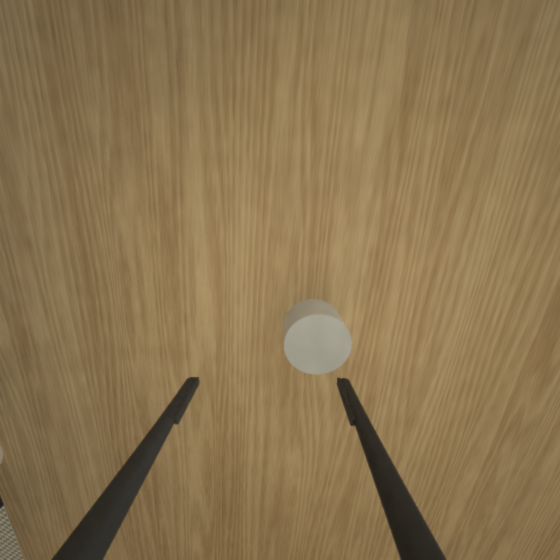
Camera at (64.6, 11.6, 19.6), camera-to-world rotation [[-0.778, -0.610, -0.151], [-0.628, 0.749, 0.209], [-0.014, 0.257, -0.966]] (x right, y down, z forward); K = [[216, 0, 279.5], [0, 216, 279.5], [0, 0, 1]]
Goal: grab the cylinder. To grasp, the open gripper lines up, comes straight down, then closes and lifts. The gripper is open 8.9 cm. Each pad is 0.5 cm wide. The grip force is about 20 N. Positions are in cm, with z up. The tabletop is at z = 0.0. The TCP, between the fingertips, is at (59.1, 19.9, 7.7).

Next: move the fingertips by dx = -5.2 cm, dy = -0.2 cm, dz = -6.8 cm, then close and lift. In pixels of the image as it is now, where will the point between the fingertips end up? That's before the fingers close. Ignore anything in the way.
(315, 358)

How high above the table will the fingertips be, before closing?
0.9 cm

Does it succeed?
No

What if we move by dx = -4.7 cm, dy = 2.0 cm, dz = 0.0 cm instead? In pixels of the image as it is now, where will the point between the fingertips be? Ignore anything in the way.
(303, 435)

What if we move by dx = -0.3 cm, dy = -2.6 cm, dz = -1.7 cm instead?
(295, 341)

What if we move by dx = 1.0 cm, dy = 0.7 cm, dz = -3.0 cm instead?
(254, 352)

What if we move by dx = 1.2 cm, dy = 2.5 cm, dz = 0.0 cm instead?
(230, 394)

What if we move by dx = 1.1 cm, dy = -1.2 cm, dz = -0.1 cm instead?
(266, 357)

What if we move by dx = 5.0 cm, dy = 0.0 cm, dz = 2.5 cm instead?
(184, 361)

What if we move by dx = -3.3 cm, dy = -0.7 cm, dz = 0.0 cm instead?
(313, 400)
